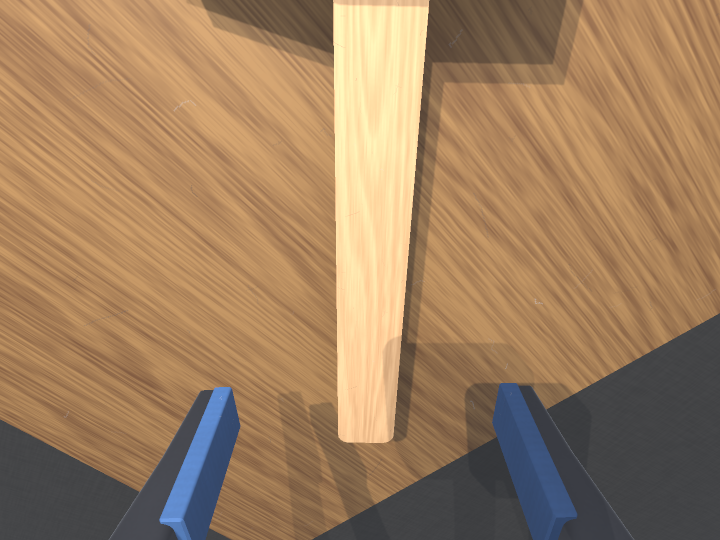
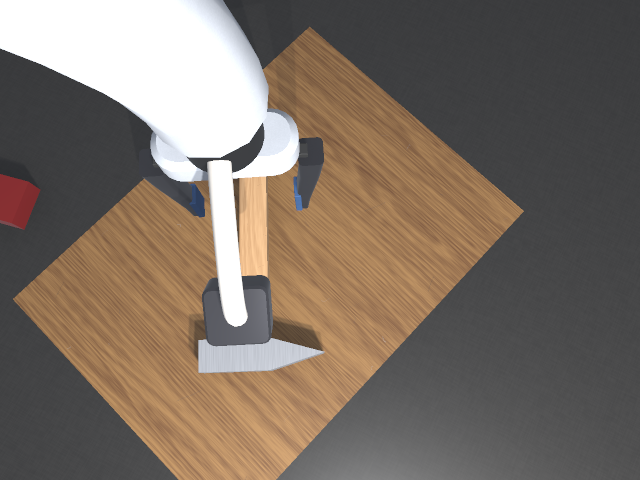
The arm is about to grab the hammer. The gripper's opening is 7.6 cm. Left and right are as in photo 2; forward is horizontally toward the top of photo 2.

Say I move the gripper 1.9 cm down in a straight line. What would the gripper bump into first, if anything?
Nothing
